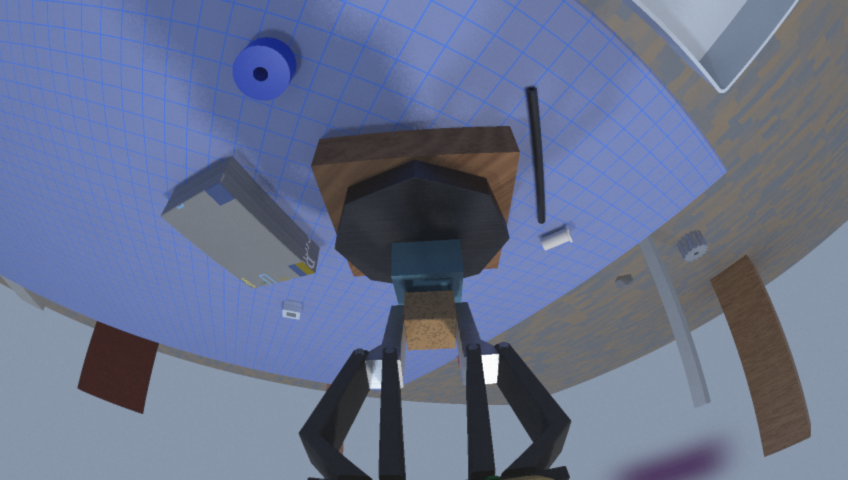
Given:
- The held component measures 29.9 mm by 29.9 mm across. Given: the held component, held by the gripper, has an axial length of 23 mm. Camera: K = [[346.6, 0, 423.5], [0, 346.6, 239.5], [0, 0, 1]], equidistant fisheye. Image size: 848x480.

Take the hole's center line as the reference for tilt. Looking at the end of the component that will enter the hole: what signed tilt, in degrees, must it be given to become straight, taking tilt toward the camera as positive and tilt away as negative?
16°
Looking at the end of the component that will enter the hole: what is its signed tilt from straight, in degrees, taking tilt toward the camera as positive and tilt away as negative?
-16°
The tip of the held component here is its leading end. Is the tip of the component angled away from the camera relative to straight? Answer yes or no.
yes
